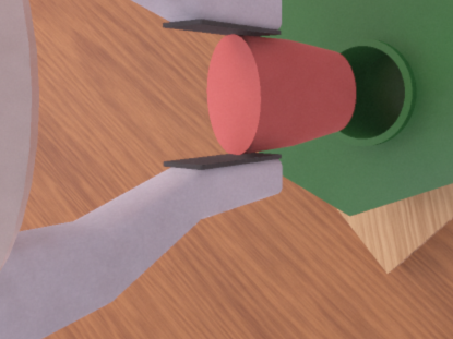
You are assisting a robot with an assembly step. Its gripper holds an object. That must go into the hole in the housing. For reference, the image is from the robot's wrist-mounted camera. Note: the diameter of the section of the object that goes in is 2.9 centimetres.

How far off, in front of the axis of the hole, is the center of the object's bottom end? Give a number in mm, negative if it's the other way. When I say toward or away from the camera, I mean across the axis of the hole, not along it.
0.0
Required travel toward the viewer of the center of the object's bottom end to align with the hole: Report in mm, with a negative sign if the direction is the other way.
0.0
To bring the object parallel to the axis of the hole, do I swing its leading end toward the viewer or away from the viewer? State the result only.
away
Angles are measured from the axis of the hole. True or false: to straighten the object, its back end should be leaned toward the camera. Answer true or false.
true
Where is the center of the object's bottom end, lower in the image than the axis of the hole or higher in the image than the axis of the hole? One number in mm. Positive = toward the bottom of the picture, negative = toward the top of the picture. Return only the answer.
-0.2
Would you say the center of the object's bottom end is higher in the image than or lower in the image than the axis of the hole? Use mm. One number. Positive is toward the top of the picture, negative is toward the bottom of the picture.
0.2
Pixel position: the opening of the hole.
(361, 92)
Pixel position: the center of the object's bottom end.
(331, 91)
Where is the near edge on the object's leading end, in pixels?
(355, 92)
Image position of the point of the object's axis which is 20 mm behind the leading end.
(269, 93)
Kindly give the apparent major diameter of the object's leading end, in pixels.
81
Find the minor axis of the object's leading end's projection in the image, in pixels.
47
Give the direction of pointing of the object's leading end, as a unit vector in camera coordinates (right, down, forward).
[0.79, -0.04, 0.61]
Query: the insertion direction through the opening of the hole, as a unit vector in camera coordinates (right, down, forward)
[0.45, -0.01, 0.89]
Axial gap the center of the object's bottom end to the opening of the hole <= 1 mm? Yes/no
no
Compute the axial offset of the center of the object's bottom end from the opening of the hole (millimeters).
19.9
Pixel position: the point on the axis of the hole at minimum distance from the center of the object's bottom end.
(331, 92)
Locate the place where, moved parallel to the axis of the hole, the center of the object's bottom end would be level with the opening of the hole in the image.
(361, 91)
